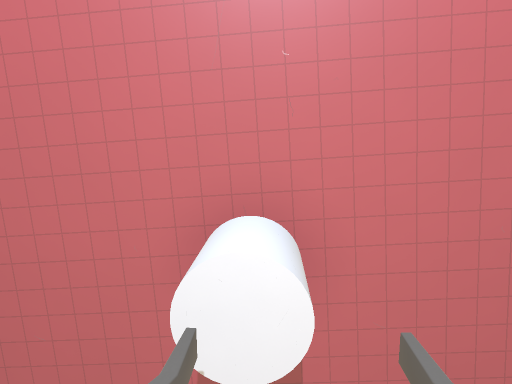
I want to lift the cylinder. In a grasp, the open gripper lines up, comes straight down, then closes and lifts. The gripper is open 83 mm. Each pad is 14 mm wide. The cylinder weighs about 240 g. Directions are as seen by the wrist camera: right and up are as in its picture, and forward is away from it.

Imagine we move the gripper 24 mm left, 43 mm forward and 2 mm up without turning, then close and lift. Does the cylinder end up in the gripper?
Yes

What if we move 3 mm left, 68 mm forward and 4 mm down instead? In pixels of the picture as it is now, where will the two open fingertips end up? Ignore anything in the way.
(211, 301) and (348, 304)
